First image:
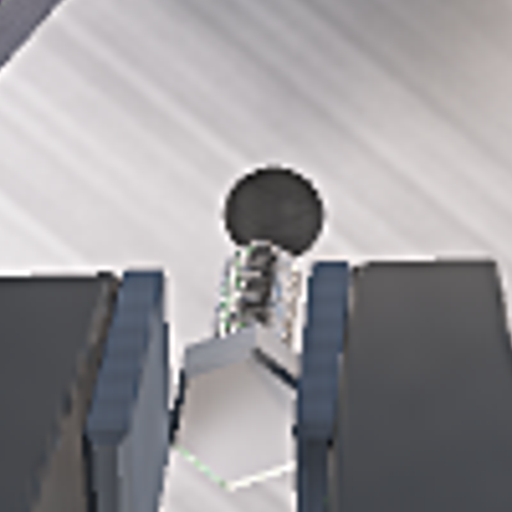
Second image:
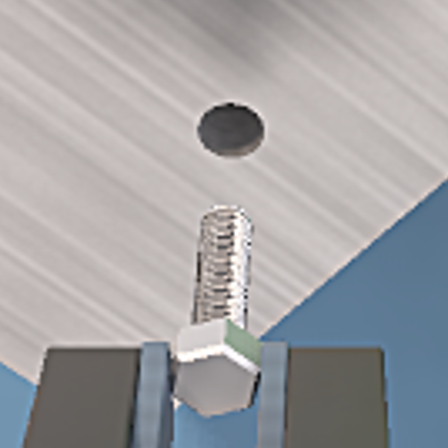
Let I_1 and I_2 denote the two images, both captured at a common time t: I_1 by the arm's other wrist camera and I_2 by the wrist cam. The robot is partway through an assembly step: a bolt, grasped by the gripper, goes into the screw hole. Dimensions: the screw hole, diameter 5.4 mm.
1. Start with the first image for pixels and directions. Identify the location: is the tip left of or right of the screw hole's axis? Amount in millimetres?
0.2 mm left

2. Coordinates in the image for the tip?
[260, 278]

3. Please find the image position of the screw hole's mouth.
[274, 215]

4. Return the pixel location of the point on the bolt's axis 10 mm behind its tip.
[250, 350]

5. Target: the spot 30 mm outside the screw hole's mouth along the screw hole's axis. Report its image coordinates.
[239, 432]

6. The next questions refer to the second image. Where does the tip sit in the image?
[226, 223]

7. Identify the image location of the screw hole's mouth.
[231, 131]

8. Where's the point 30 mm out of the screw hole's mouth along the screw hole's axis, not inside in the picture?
[216, 370]

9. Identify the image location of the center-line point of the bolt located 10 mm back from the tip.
[220, 305]

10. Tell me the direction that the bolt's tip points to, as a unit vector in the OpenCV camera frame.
[0.00, -0.62, 0.79]

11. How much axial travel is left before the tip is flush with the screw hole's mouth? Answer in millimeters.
11.7 mm

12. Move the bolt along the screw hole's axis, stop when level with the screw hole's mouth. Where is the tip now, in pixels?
[231, 138]

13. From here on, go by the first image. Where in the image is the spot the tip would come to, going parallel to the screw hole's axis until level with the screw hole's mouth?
[272, 202]

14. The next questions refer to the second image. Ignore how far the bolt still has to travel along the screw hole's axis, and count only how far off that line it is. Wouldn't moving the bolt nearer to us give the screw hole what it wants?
Yes

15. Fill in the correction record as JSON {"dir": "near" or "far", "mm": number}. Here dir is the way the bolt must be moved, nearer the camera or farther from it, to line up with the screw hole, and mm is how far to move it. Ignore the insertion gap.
{"dir": "near", "mm": 0.7}
